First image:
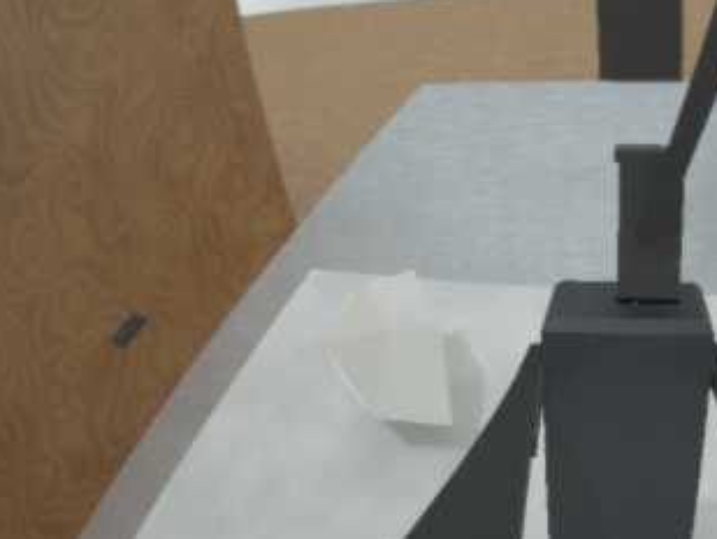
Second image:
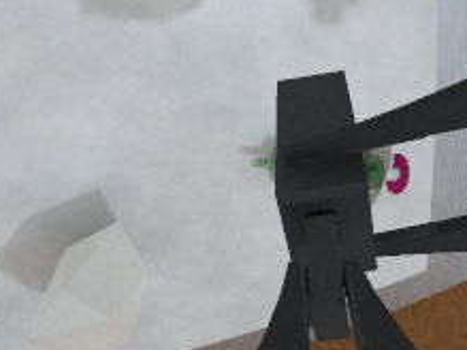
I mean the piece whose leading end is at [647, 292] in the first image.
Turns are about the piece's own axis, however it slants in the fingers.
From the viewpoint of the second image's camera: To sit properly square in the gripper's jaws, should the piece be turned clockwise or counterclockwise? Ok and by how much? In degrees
Clockwise, 10 degrees
